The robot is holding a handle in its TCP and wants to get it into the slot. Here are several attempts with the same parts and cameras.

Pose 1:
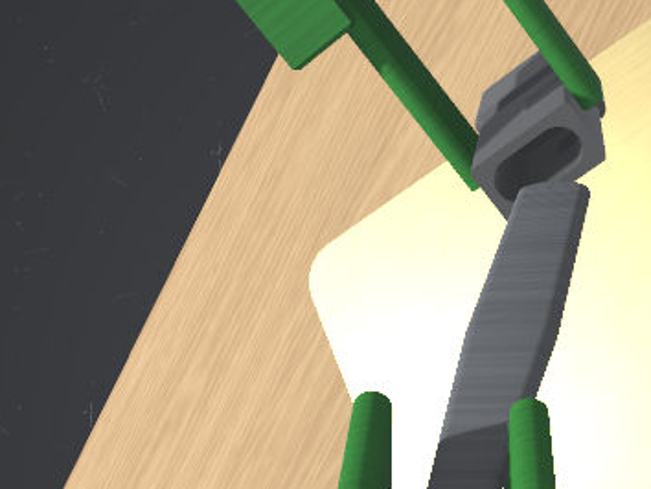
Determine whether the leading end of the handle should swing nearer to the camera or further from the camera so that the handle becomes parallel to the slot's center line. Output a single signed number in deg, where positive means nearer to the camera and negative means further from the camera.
-4

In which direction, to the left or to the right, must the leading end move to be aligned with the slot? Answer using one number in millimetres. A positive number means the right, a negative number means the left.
-3.6

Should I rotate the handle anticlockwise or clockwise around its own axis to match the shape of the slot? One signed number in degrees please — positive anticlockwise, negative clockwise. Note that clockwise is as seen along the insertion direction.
31

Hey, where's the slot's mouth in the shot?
(537, 165)

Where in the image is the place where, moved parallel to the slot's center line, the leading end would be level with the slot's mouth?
(556, 184)

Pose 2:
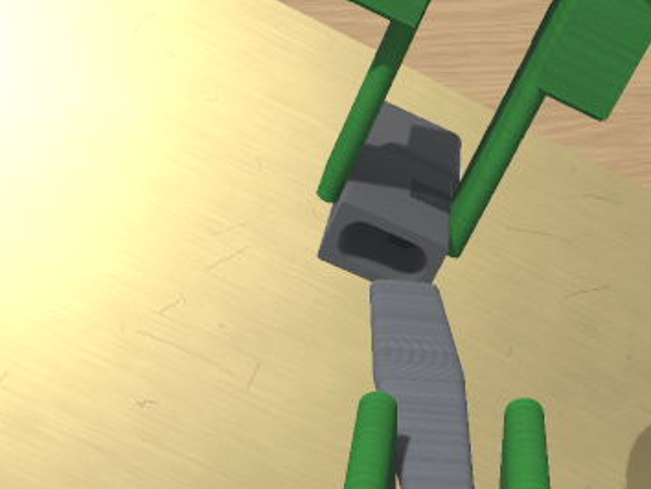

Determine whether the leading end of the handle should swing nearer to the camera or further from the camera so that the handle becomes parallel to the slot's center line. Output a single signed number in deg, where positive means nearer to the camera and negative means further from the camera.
14

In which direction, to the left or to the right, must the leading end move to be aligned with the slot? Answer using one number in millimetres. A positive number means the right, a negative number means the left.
-5.2

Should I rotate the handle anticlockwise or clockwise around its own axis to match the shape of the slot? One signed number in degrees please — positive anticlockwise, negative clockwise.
-19

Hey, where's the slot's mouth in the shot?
(382, 253)

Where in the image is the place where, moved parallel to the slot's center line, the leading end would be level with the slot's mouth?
(404, 282)

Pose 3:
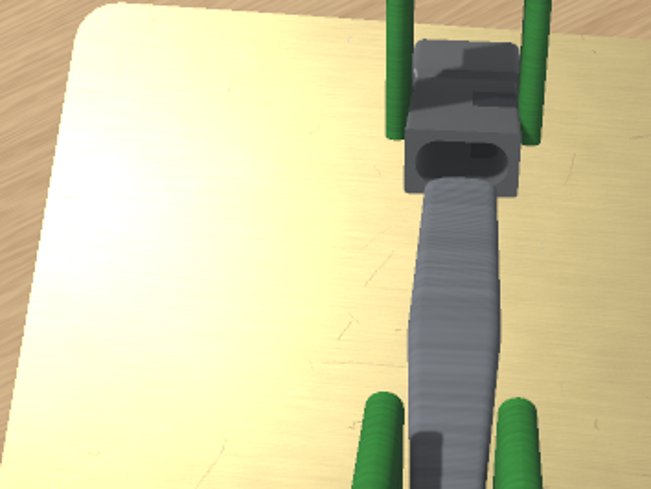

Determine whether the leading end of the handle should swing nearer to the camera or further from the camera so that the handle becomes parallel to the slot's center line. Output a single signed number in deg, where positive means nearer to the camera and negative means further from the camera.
0

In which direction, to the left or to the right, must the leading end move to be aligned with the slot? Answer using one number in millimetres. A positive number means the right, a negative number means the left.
0.0

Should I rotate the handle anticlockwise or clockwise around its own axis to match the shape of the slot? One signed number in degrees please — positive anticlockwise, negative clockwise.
0

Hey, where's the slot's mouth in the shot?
(461, 163)

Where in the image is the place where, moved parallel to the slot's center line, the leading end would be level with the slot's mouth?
(461, 163)
